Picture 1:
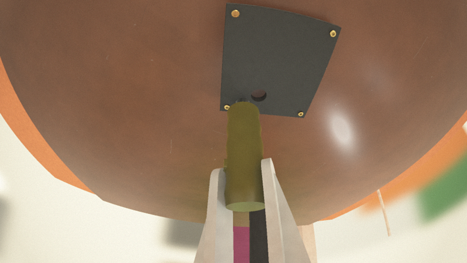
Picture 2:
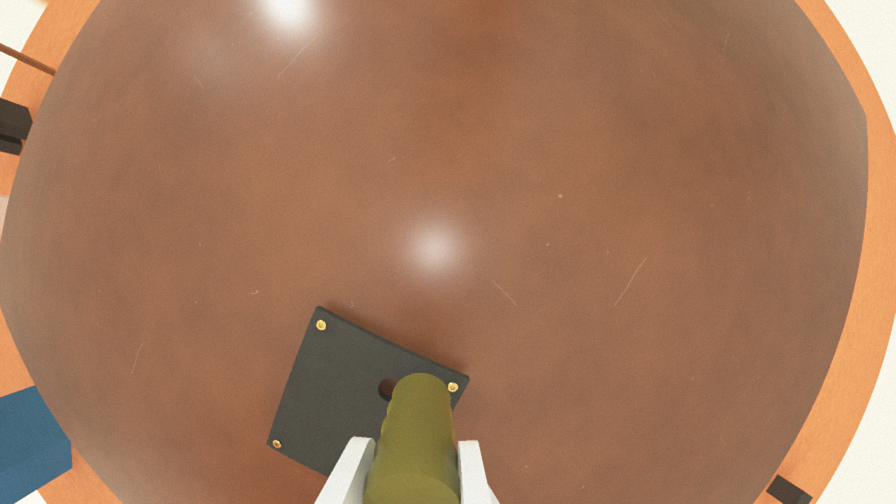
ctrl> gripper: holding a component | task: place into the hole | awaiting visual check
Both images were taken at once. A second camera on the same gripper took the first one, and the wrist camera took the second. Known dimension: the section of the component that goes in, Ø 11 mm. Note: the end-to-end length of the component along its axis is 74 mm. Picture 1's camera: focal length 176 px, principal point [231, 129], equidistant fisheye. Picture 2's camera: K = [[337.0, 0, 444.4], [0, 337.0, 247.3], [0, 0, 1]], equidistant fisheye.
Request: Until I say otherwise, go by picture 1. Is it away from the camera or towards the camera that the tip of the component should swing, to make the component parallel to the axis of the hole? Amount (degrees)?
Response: Away, 2°

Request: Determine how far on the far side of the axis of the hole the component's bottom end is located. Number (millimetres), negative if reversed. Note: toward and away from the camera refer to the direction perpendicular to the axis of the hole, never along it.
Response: 4.3

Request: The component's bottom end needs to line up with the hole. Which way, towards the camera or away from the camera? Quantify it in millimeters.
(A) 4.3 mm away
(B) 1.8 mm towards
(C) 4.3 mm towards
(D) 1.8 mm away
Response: C

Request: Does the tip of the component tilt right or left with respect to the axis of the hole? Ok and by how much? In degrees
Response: Left, 1°
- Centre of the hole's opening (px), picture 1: [258, 95]
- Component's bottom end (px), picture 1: [242, 103]
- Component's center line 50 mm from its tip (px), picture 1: [245, 164]
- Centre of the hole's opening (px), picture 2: [391, 390]
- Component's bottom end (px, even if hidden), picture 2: [422, 389]
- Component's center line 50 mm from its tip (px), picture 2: [416, 453]
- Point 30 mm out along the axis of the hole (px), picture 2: [381, 424]
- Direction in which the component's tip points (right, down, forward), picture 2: [-0.03, 0.05, 1.00]
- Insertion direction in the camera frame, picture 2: [-0.03, 0.00, 1.00]
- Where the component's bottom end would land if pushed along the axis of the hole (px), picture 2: [422, 387]
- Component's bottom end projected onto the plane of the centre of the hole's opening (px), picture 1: [242, 101]
